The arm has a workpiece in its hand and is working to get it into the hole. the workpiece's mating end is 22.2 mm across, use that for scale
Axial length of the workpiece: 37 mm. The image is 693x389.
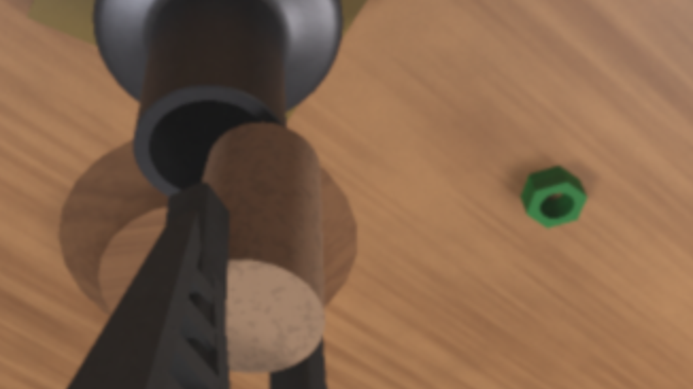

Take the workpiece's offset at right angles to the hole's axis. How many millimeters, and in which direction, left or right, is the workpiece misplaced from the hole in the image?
10 mm, right

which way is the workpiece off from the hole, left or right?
right

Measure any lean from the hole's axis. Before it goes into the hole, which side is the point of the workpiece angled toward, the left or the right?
It's angled toward the right.

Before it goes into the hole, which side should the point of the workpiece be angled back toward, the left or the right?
It should be angled back toward the left.

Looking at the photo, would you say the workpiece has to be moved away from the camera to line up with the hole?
No

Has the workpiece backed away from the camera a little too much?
Yes

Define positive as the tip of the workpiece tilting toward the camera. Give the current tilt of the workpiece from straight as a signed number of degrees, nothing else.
-2

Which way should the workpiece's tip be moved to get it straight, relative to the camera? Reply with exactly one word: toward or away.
toward
